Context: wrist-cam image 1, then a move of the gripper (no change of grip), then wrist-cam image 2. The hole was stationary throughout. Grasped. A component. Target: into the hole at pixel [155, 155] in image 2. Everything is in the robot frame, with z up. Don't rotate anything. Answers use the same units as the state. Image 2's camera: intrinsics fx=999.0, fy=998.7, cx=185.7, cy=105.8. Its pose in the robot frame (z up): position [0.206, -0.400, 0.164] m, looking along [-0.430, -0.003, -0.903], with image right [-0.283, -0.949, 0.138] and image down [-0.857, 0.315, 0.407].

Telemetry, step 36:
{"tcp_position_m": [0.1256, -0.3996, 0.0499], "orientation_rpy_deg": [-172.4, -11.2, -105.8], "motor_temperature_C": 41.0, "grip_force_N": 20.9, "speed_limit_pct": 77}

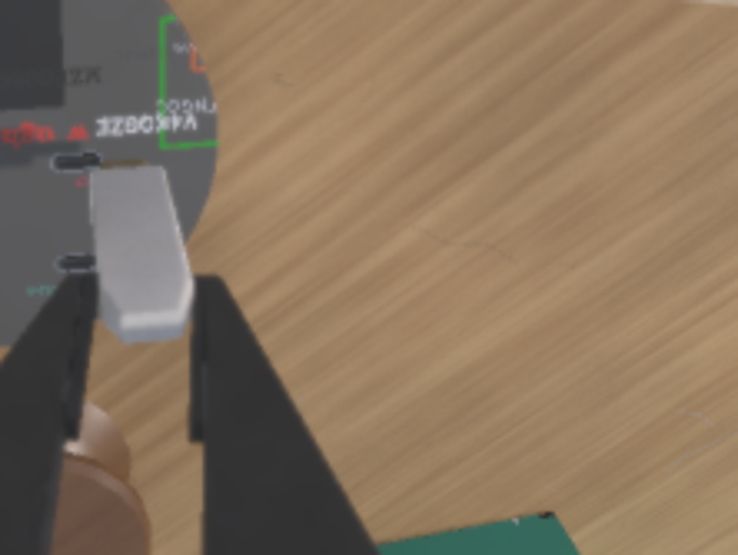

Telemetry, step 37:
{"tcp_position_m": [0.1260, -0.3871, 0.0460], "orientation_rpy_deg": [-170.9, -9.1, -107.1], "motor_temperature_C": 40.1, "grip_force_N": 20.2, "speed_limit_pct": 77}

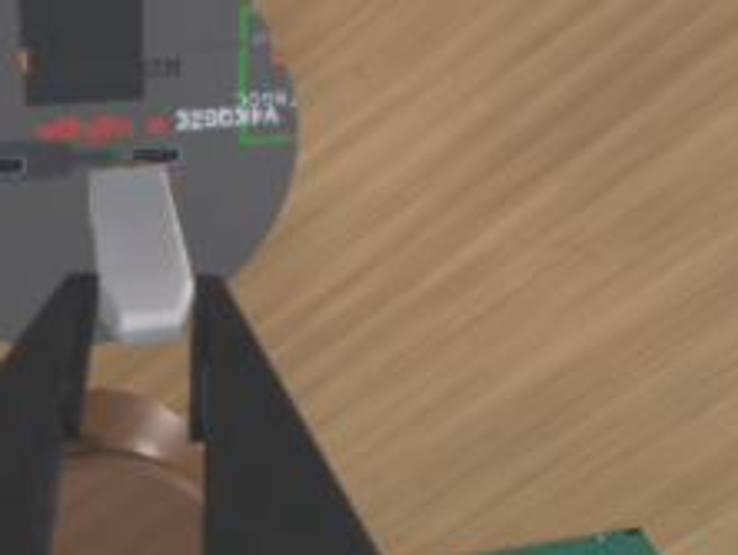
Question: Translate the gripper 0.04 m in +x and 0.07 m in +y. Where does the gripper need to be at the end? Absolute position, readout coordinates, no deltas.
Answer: [0.1660, -0.3171, 0.0460]

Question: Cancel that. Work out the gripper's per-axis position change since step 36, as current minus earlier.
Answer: [0.0004, 0.0125, -0.0039]
